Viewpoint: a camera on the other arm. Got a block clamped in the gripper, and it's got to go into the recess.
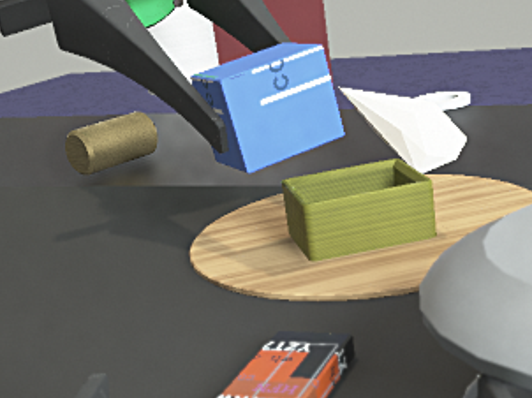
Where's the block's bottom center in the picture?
(279,149)
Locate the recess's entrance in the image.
(353,180)
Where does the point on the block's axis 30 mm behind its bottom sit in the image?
(255,66)
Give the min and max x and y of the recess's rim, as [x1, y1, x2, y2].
[291, 161, 420, 200]
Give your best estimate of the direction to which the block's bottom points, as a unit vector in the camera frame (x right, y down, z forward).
[0.26, 0.89, 0.38]
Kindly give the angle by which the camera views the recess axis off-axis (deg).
75°
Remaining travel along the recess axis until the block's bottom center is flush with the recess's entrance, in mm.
14.9 mm
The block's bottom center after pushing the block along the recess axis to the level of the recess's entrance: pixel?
(285,190)
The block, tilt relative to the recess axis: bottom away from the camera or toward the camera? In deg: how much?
away, 2°
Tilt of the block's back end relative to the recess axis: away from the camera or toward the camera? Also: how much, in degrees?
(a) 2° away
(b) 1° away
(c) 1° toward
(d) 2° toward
d
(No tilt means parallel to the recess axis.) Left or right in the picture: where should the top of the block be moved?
Right
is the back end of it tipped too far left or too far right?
left
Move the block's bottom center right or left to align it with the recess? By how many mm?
right, 24.8 mm
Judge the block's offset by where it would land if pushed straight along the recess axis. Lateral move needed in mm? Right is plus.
24.8 mm
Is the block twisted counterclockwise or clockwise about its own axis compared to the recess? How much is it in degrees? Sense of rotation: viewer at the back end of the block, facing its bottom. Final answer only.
counterclockwise, 14°
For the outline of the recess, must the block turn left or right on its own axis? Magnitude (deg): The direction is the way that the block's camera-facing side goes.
left, 14°
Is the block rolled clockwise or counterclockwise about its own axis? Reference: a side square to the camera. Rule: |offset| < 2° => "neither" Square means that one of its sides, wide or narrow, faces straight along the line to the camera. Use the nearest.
counterclockwise
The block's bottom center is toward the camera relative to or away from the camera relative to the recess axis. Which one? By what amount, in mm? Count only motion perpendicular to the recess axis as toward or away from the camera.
Hard to tell from this view: somewhere between 4.0 mm toward and 7.0 mm away. I'd look again from closer, or from another side.
